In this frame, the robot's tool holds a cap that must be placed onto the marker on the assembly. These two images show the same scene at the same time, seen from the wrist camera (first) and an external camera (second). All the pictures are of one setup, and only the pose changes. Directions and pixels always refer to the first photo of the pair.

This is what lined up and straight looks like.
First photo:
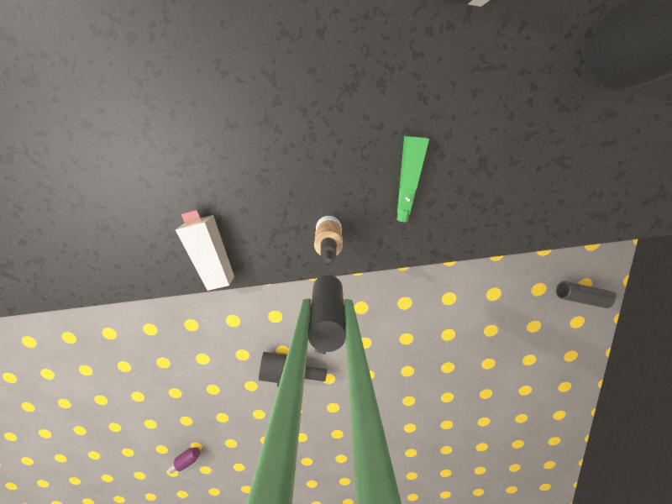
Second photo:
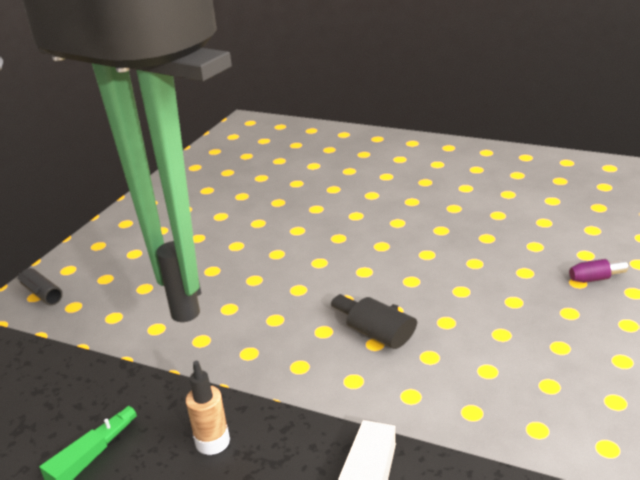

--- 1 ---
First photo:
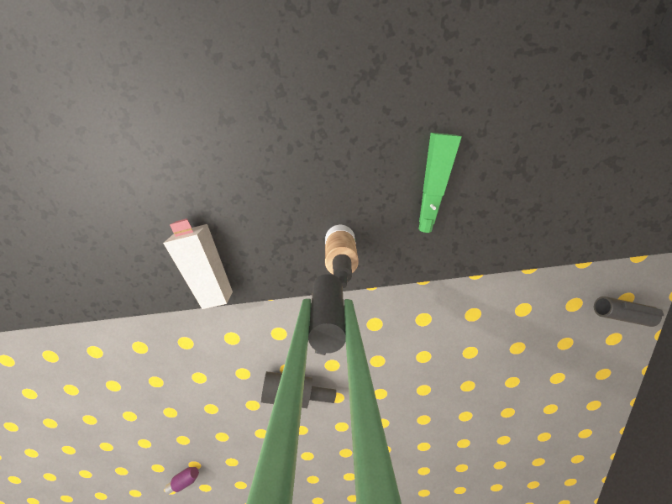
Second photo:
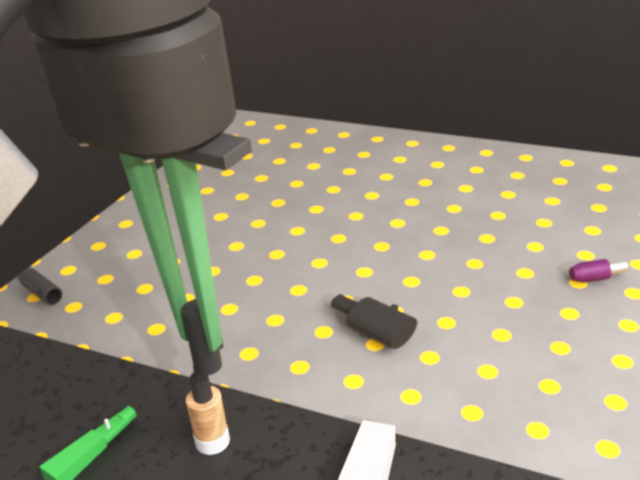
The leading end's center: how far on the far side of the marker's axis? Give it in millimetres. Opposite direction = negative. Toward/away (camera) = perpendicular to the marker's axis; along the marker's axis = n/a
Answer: 0.3

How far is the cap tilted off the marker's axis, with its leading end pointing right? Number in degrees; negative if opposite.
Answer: 0.0

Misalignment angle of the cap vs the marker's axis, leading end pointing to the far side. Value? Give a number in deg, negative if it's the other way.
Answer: 0.0

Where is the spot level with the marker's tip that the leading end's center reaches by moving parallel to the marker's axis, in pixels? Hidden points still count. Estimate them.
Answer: [327, 286]

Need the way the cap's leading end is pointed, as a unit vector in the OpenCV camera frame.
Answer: [0.00, -0.41, 0.91]

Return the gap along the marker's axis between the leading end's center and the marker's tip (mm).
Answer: 0.1 mm
